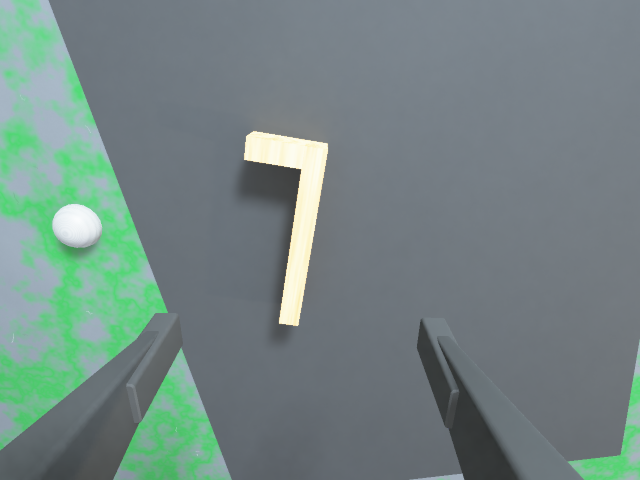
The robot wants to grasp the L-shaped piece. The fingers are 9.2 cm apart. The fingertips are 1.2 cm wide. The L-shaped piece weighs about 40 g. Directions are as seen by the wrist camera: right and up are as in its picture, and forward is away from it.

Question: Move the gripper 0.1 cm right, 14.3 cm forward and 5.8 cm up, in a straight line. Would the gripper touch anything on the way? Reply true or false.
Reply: true

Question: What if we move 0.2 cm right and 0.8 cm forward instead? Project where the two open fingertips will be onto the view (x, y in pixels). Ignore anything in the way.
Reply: (192, 324) and (417, 328)

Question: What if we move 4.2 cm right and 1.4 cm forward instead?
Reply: (292, 321) and (508, 325)
